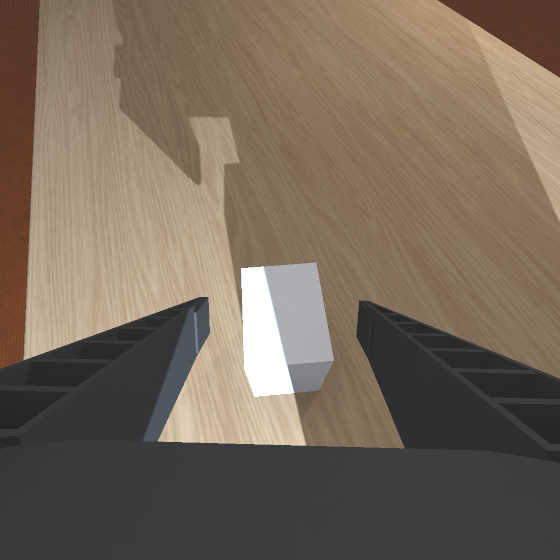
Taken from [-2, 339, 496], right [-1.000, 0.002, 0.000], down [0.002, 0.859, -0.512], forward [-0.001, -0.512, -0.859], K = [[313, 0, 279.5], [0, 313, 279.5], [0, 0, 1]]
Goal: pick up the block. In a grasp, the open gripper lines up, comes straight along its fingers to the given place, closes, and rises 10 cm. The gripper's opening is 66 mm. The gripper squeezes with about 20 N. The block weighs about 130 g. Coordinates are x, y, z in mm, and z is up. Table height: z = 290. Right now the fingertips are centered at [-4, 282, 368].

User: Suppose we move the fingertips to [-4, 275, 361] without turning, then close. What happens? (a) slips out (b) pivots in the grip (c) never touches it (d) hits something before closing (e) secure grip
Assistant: a
